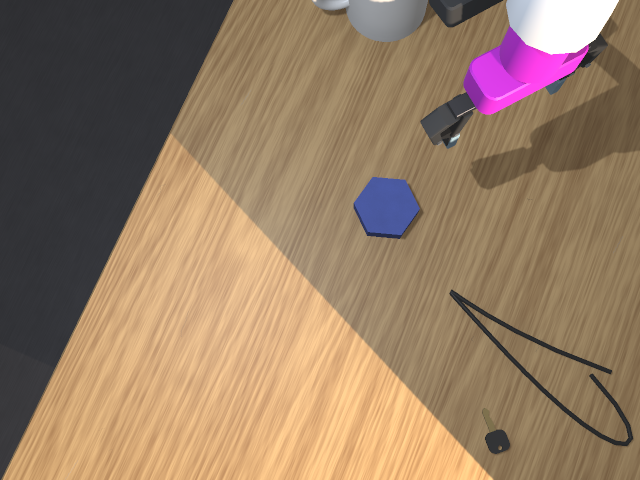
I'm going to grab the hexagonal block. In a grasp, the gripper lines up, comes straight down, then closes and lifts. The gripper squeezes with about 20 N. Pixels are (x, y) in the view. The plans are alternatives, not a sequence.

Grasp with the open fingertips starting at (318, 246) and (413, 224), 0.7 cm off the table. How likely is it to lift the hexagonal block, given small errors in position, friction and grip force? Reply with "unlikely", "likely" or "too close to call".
unlikely

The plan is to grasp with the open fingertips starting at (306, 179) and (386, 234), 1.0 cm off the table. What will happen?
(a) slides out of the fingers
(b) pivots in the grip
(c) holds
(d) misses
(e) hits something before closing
e

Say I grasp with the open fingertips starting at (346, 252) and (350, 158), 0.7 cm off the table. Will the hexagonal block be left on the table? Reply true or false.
true

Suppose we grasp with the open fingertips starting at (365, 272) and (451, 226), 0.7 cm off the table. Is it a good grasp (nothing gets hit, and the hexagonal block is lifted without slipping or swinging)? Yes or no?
No

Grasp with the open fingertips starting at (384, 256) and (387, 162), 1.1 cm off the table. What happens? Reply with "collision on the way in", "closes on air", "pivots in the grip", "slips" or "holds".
holds

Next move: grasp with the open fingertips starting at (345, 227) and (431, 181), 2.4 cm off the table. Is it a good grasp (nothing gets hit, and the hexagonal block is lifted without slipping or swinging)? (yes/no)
no

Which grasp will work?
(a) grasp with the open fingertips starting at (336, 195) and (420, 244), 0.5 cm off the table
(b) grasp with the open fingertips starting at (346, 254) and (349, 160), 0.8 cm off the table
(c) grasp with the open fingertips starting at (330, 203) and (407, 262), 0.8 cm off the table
(a)

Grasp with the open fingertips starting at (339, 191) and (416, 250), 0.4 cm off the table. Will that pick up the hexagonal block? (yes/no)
yes
